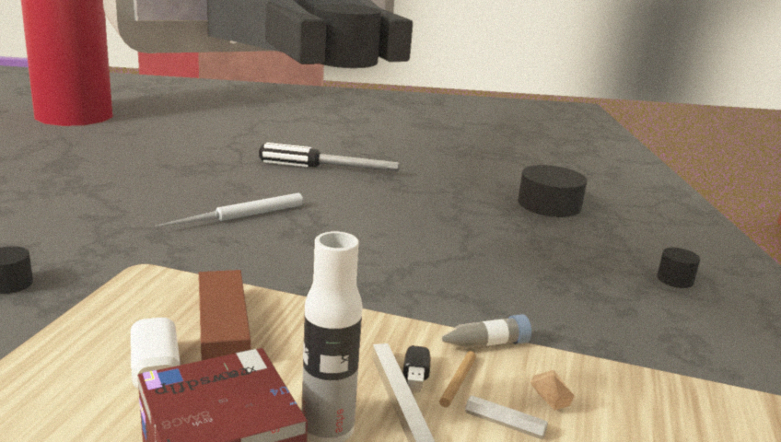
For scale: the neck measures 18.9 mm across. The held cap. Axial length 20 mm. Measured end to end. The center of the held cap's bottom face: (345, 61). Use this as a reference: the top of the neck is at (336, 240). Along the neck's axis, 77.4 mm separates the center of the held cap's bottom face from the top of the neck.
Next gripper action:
It's lined up and straight, so guide it straight on.
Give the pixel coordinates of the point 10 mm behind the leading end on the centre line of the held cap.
(346, 35)
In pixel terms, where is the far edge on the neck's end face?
(337, 231)
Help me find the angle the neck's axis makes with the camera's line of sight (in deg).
64.5°
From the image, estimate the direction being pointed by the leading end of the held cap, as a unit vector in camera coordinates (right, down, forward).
[-0.07, 0.91, 0.40]
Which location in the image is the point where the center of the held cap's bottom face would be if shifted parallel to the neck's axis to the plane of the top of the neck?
(336, 239)
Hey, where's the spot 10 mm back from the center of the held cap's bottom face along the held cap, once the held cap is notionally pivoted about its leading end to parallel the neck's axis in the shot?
(346, 35)
